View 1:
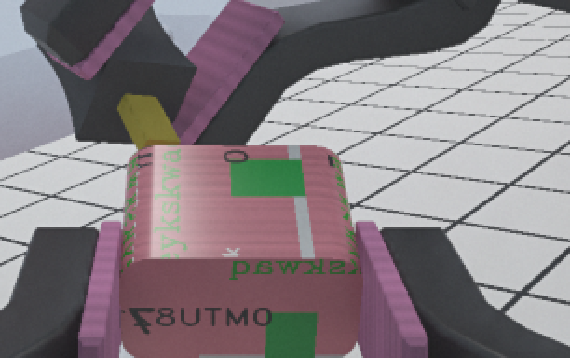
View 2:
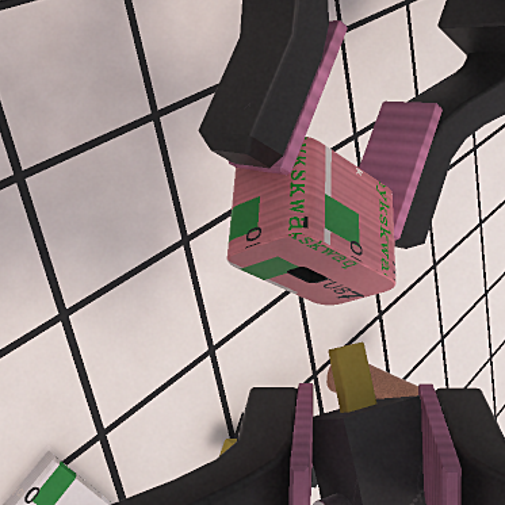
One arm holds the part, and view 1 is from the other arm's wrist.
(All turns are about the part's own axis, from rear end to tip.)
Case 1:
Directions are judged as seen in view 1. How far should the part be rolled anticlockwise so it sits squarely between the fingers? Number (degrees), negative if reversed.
-30.3

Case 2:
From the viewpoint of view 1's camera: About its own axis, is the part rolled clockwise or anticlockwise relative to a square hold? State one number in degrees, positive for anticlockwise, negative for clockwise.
30.3
